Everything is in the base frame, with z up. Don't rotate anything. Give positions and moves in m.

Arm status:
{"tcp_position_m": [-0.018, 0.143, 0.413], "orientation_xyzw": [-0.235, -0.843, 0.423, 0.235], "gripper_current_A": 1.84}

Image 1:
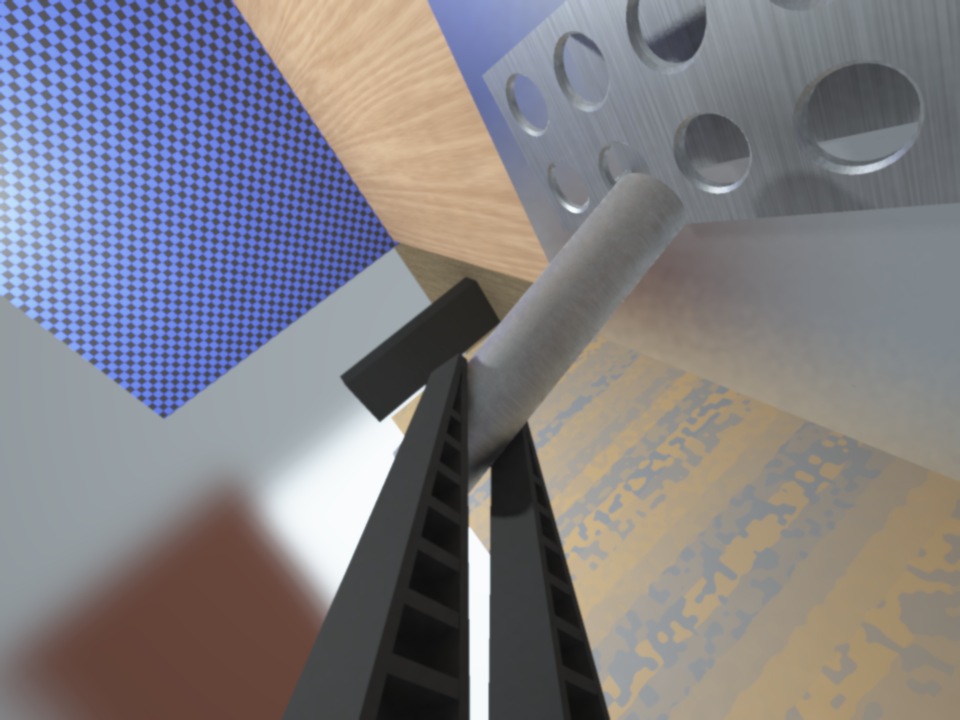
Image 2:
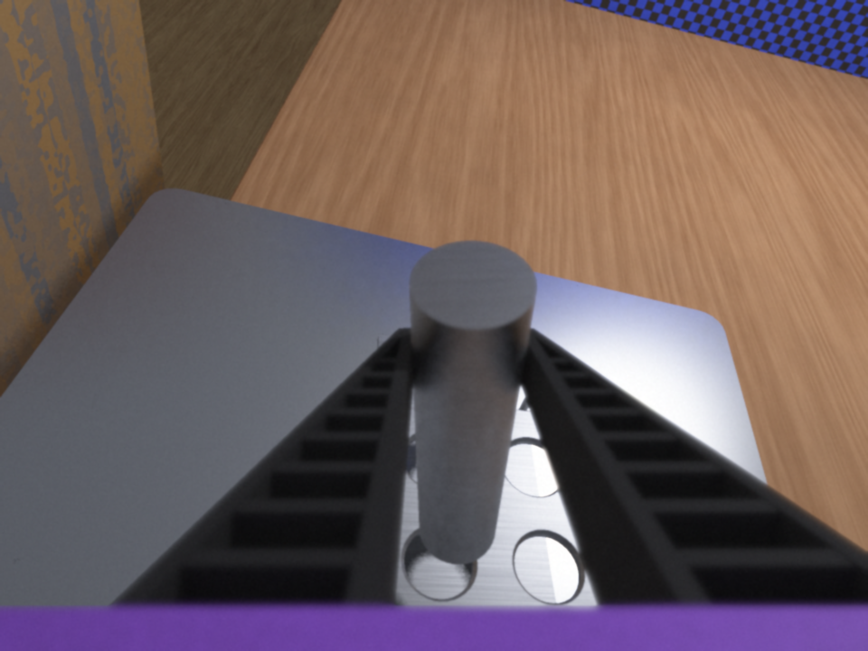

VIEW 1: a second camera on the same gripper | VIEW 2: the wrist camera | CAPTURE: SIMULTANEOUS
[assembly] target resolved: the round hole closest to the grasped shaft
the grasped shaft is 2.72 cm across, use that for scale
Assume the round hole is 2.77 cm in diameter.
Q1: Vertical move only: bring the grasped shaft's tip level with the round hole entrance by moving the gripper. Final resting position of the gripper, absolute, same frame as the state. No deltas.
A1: [-0.018, 0.143, 0.382]
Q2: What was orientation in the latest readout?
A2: [-0.235, -0.843, 0.423, 0.235]
